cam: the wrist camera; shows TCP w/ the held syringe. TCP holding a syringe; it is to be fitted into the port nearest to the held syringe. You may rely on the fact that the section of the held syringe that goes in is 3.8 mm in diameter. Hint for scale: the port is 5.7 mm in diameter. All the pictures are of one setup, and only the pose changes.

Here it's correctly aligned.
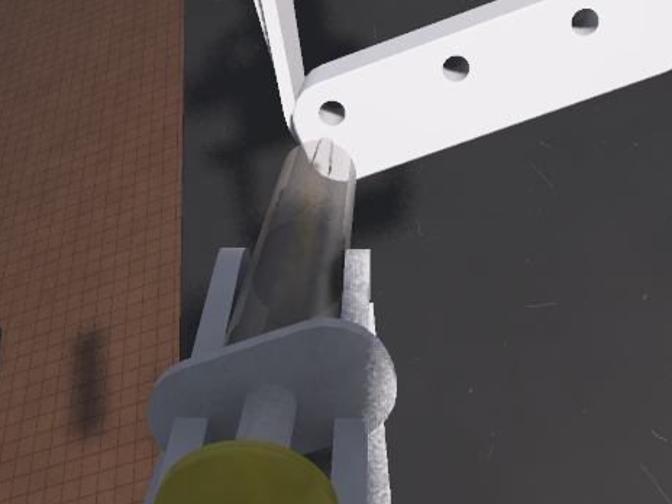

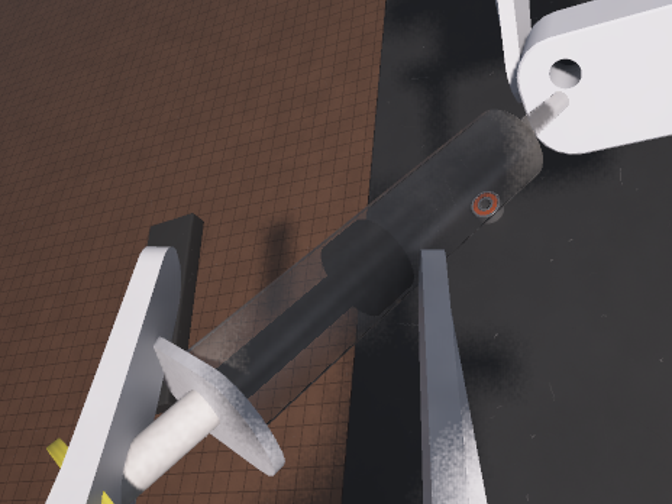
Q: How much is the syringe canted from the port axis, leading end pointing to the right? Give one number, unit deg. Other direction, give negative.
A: 28
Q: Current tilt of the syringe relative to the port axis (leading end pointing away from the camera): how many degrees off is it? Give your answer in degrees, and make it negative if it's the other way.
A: -15
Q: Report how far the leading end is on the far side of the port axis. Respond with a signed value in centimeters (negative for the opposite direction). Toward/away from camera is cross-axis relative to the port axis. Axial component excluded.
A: 0.05

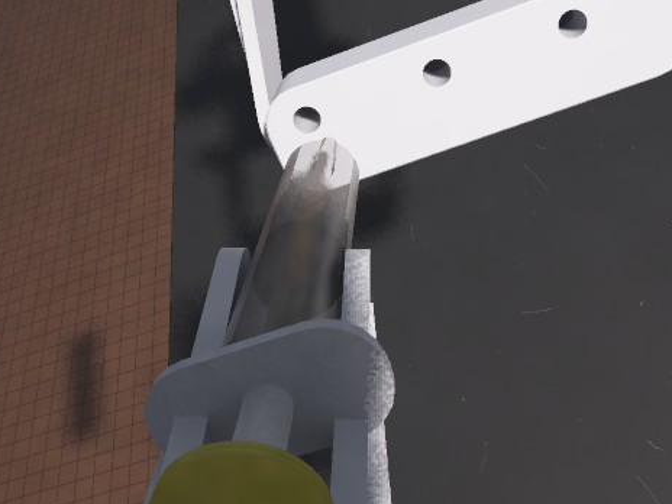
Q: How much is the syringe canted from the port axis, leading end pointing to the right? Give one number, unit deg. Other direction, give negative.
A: 1
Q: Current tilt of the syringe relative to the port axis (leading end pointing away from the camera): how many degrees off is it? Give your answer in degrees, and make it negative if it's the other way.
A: 0

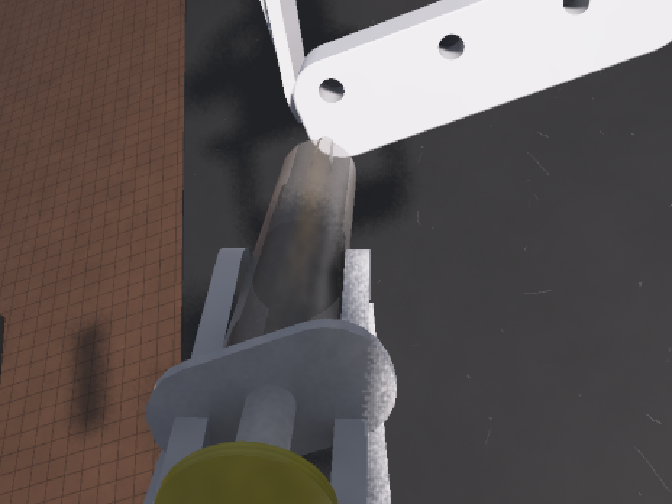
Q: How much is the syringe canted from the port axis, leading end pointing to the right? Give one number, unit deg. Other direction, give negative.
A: 0
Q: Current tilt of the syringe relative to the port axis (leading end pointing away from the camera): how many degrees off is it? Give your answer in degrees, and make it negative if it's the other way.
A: 0
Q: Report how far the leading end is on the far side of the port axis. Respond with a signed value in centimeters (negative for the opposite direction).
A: 0.25

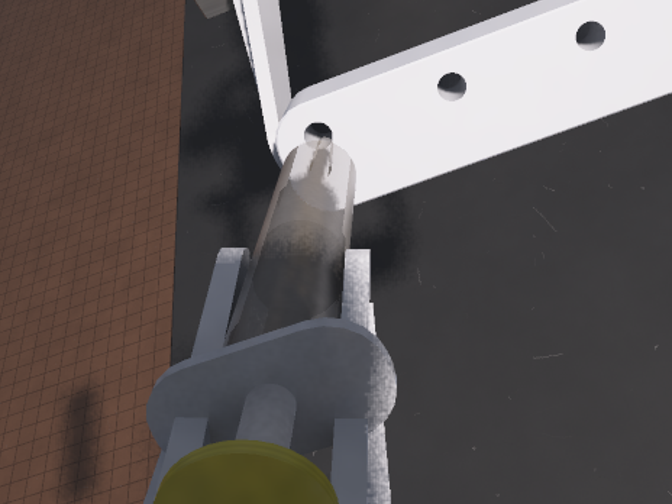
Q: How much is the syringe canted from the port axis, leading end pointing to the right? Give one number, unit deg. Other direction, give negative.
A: -1
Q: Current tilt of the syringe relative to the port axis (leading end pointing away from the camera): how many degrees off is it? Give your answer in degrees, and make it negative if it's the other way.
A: -4

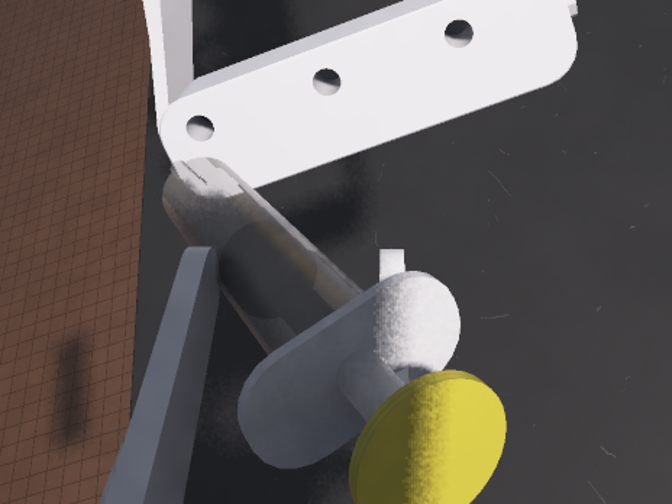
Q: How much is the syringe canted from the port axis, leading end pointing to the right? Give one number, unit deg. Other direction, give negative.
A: -29
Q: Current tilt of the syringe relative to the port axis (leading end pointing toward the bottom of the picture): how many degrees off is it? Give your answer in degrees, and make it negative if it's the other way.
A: 3
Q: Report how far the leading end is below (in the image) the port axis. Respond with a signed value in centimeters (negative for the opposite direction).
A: 0.17
